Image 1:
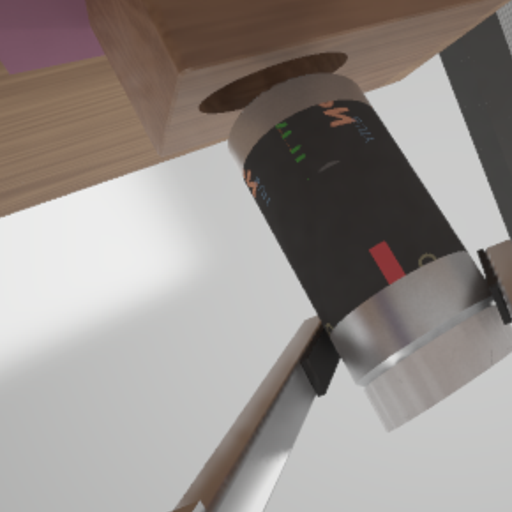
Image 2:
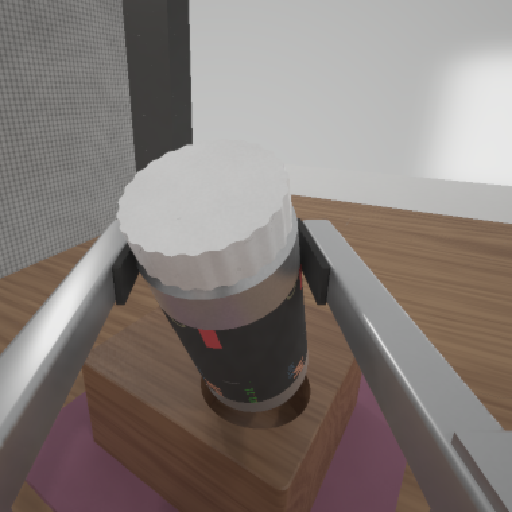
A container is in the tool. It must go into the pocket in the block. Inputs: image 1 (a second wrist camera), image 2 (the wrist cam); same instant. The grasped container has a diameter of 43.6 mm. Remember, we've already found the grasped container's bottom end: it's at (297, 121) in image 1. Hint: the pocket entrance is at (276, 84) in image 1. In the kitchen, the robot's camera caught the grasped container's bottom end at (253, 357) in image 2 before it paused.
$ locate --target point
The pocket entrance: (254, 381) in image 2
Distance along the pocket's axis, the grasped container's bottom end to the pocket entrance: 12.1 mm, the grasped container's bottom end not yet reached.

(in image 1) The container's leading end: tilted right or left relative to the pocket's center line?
Left
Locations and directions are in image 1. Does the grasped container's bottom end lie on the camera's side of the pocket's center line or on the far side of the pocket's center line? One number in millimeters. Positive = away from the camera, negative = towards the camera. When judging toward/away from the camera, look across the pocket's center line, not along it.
0.7
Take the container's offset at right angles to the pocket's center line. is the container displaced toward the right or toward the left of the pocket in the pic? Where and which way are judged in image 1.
toward the right
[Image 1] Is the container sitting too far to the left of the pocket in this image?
No
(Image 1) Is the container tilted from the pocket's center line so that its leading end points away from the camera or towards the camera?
Away
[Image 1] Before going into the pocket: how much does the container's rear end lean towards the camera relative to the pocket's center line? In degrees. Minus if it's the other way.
27
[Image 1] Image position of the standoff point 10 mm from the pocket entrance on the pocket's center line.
(291, 116)
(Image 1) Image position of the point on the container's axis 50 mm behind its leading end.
(378, 257)
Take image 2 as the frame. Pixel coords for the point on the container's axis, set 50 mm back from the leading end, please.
(231, 287)
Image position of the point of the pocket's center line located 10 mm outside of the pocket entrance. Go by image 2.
(255, 362)
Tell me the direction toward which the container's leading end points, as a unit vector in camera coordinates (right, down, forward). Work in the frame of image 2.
[0.20, 0.69, 0.70]
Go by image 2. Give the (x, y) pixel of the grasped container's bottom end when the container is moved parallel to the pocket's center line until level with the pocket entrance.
(252, 380)
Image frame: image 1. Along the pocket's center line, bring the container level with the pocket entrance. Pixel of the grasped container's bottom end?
(279, 83)
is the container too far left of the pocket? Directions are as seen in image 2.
yes
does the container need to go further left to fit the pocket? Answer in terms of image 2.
no
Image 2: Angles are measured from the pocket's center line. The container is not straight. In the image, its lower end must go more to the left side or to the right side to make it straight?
left
